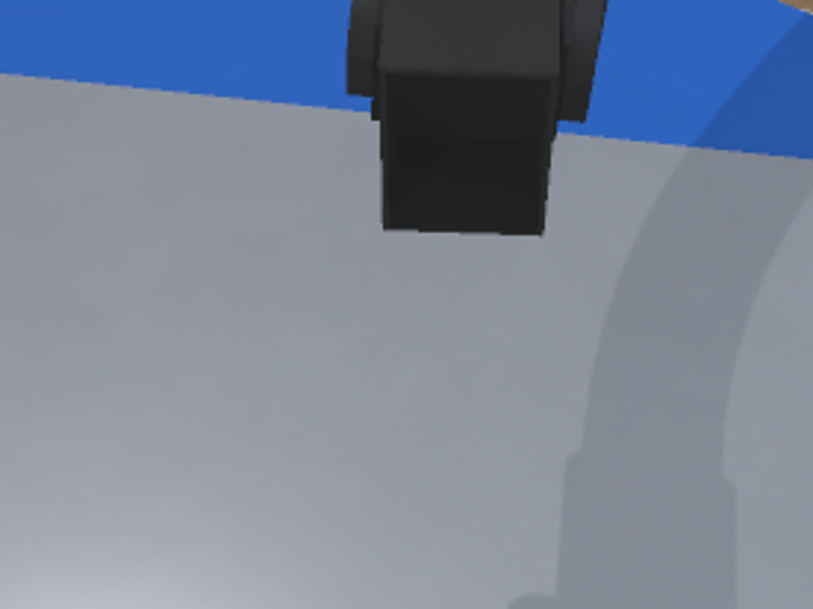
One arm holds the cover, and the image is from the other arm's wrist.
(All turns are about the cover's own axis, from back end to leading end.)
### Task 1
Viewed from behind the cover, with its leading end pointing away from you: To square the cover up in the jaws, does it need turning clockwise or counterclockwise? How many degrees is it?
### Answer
Counterclockwise, 3 degrees

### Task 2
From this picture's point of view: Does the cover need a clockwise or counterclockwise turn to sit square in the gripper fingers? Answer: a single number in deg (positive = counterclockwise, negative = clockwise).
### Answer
-3
